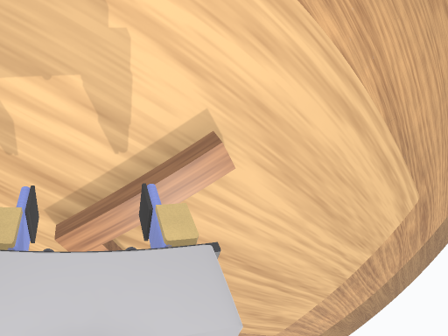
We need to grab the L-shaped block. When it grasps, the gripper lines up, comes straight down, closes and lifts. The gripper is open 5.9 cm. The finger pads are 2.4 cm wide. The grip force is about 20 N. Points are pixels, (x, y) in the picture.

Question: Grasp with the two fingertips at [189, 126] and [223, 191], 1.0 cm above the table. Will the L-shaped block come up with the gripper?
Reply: Yes
